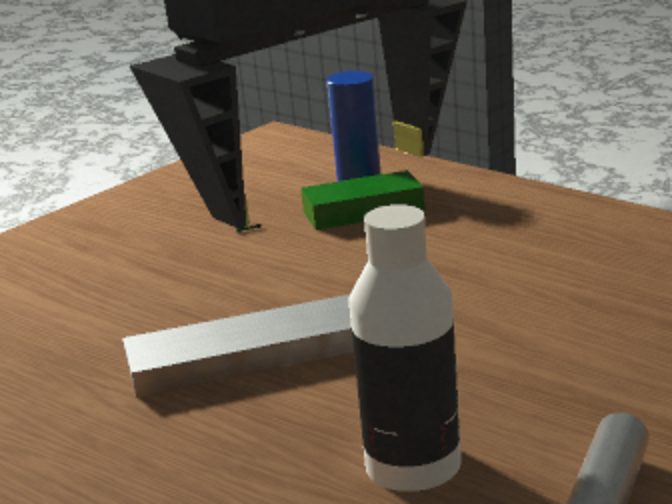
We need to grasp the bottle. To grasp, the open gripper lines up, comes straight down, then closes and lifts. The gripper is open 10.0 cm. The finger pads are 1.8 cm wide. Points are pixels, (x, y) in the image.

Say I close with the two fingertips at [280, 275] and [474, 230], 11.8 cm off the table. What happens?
It's held firmly, and lifts cleanly.
